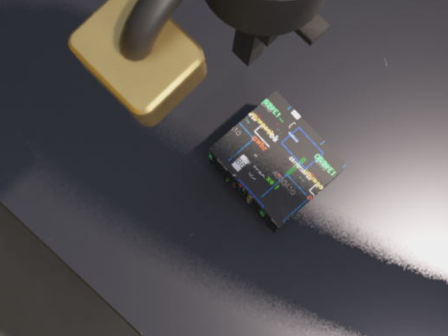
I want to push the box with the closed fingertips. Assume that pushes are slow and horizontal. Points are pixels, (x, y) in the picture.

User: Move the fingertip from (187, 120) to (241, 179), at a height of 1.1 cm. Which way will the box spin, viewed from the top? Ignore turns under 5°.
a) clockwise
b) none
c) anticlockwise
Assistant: c
